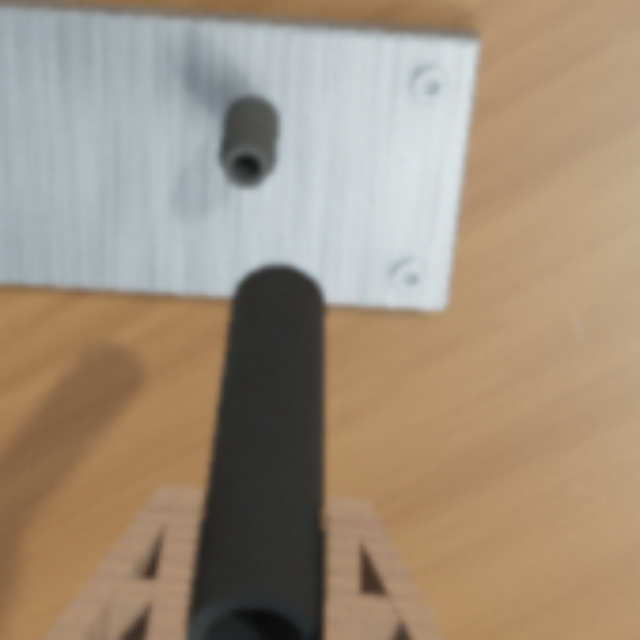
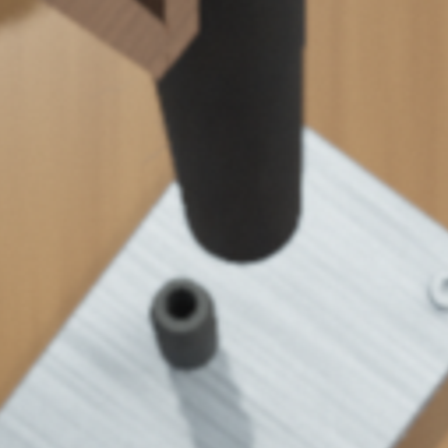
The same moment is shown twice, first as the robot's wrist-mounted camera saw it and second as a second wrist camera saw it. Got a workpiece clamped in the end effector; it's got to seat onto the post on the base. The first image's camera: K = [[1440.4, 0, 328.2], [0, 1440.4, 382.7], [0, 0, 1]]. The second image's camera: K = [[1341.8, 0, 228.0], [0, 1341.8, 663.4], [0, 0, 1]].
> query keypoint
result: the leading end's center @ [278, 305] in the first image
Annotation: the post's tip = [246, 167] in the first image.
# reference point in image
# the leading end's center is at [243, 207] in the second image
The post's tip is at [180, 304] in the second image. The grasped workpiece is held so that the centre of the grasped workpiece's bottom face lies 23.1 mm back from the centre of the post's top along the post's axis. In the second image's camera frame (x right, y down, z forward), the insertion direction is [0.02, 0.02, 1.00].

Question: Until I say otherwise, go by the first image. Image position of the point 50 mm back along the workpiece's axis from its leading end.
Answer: [255, 626]
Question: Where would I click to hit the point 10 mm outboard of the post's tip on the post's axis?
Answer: [241, 206]
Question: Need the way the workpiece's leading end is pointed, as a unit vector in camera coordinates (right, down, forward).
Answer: [0.00, -0.51, 0.86]
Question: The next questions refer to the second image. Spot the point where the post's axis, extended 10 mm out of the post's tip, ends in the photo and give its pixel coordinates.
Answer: [174, 272]
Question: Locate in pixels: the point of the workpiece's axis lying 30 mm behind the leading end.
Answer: [223, 11]
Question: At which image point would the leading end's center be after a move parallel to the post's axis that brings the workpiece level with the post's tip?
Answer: [246, 292]
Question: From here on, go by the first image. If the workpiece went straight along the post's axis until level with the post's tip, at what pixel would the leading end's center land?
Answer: [286, 206]
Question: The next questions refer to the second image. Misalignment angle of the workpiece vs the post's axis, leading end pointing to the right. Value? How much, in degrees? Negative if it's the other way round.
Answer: 1
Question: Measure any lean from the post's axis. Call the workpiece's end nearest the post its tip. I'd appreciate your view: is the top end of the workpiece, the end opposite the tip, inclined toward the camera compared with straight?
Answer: No
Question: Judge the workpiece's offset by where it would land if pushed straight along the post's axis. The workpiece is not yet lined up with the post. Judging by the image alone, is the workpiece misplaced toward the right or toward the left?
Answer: Toward the right
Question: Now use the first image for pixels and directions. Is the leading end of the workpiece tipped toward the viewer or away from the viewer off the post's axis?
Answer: Away
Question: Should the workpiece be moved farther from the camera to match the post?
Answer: No
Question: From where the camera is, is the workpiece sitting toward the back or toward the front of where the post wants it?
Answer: back
